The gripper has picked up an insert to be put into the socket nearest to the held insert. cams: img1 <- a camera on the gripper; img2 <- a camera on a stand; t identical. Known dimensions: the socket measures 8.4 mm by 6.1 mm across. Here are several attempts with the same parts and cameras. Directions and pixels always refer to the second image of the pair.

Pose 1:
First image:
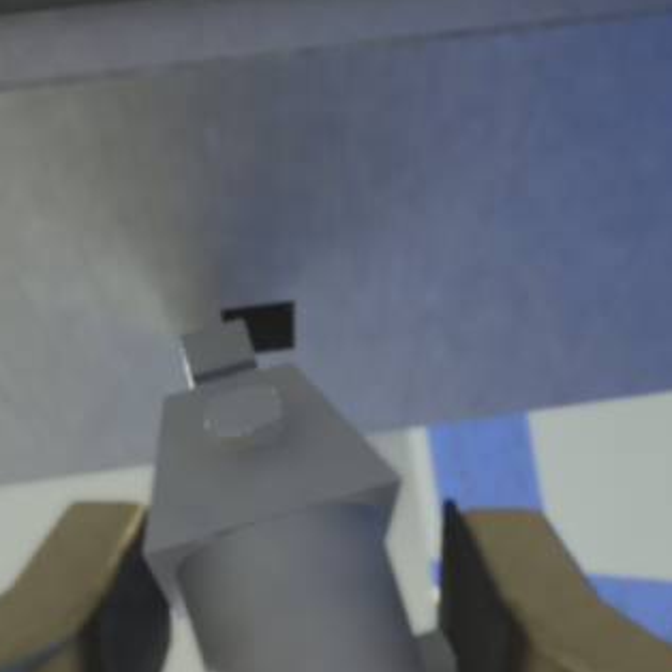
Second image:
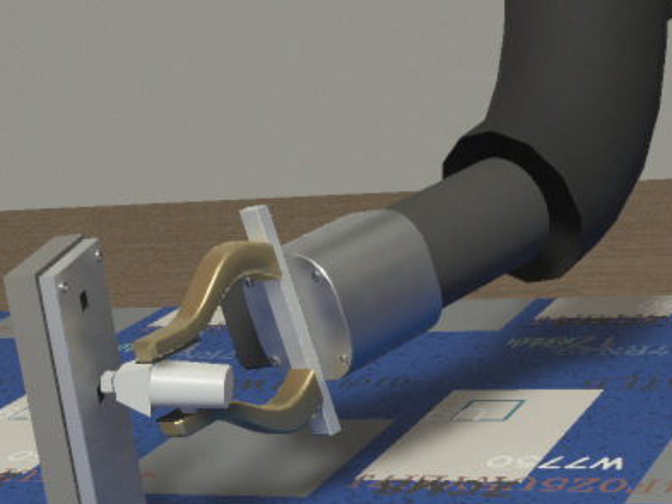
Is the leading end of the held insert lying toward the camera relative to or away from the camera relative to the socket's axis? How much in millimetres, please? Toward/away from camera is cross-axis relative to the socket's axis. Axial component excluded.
Toward, 1 mm

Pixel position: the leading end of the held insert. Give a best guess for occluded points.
(103, 381)

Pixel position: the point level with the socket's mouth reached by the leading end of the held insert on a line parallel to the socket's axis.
(99, 381)

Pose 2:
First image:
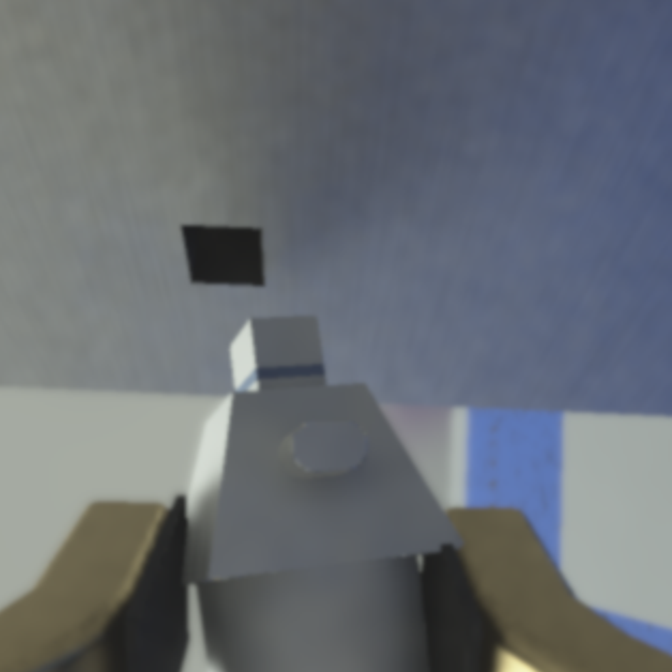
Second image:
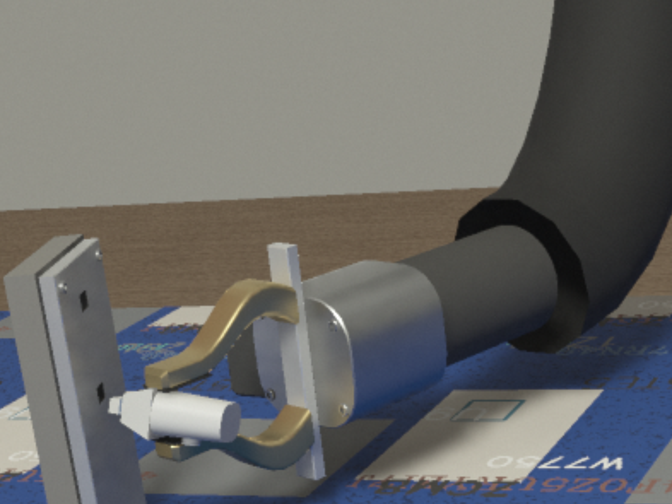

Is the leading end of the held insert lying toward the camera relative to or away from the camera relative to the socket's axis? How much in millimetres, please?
Toward, 2 mm

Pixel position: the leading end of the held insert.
(114, 404)

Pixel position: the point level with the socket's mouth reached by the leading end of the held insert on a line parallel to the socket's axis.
(100, 405)

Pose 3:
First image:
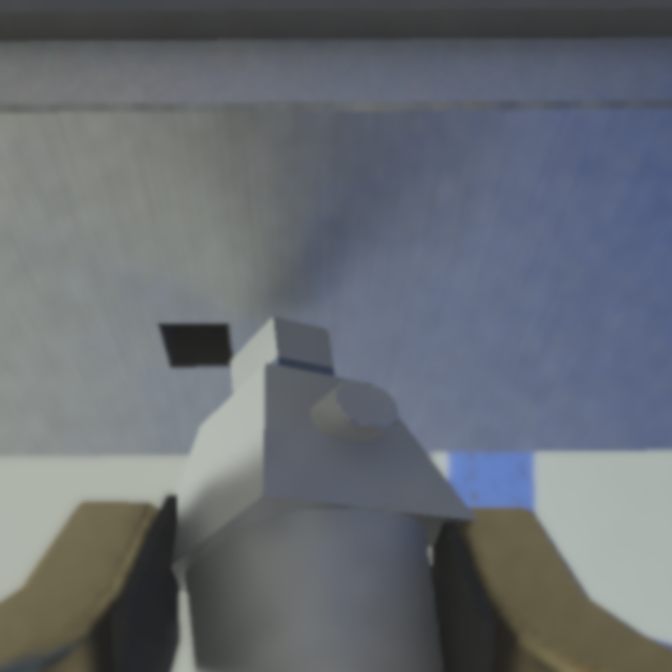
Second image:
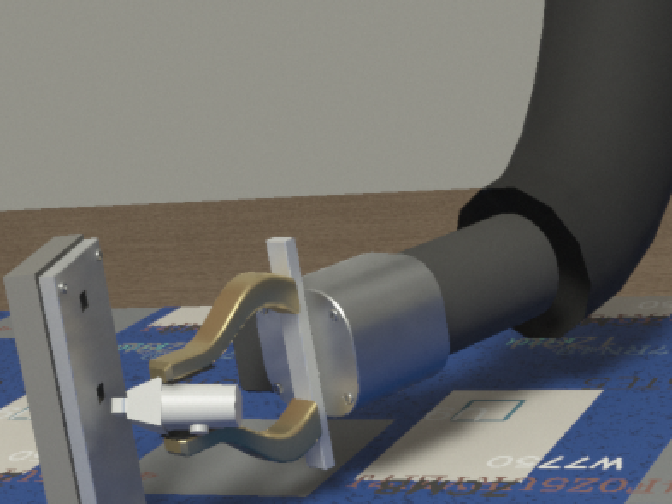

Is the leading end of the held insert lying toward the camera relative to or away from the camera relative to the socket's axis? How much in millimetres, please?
Away, 7 mm

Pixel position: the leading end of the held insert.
(114, 407)

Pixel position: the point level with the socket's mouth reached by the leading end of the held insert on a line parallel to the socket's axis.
(107, 408)
